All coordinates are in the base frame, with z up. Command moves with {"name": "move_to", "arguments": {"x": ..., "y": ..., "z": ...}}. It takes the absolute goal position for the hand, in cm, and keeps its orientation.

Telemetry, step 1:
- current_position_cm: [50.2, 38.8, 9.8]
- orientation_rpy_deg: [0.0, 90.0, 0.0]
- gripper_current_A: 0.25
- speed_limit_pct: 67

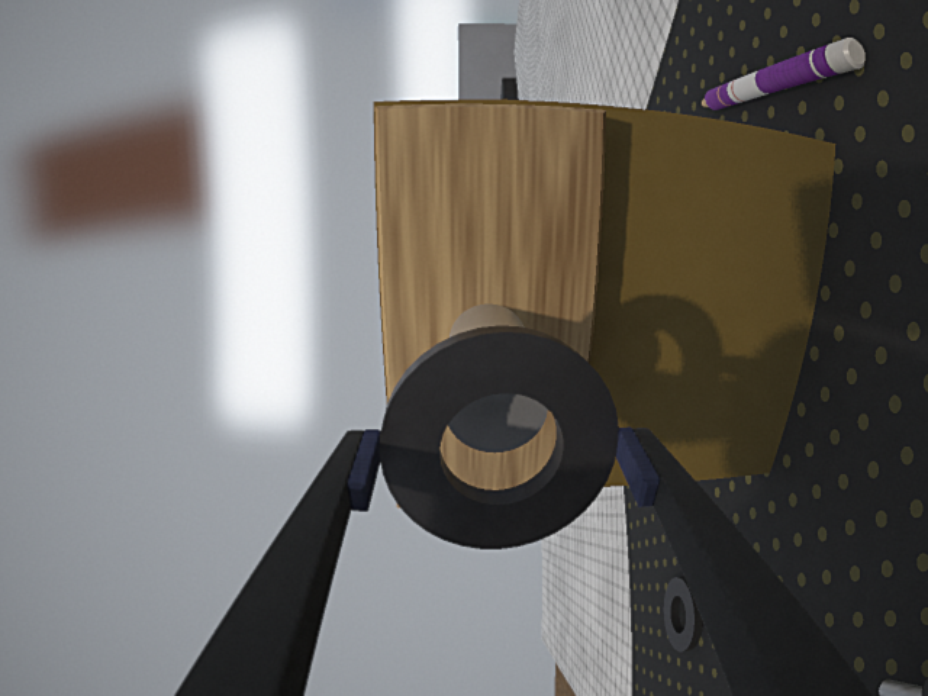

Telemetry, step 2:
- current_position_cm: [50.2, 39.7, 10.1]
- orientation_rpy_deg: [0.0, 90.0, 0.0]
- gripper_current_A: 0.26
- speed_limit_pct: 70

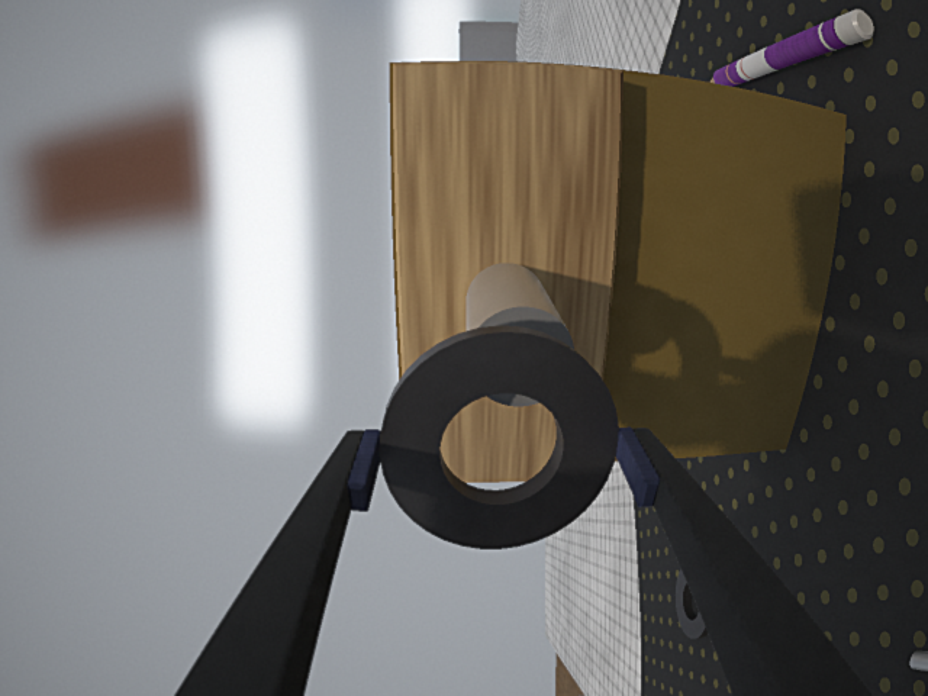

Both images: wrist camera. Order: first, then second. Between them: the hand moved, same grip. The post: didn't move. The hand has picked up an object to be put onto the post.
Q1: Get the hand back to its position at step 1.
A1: {"name": "move_to", "arguments": {"x": 50.2, "y": 38.8, "z": 9.8}}
